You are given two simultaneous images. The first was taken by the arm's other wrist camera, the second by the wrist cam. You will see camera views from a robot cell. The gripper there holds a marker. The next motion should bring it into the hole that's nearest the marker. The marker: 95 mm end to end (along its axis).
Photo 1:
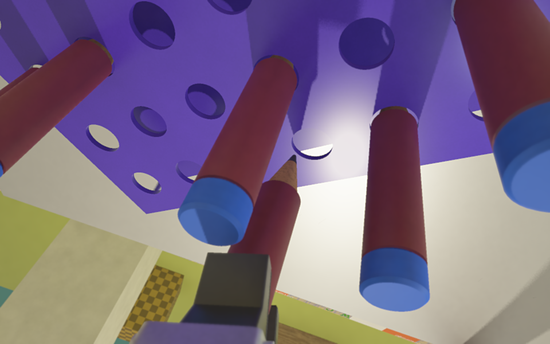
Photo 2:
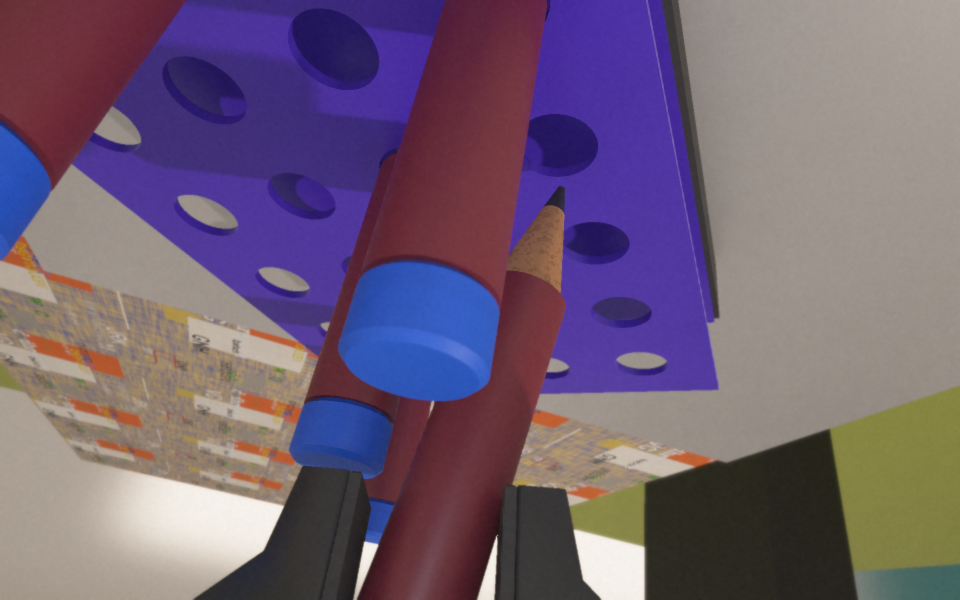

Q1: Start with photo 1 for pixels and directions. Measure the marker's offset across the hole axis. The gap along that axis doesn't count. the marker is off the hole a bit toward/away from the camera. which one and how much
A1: away, 3.7 mm

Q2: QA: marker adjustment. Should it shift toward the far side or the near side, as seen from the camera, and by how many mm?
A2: Near side, 3.7 mm

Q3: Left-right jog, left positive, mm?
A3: -5.7 mm

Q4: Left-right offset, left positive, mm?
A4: 5.7 mm

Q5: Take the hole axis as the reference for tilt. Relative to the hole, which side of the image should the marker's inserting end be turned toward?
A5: Left

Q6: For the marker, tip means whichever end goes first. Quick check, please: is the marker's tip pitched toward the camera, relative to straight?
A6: No

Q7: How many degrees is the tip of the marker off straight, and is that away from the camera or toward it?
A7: 10°, away from the camera

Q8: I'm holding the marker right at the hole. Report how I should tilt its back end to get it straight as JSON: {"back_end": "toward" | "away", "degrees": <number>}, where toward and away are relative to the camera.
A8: {"back_end": "away", "degrees": 10}
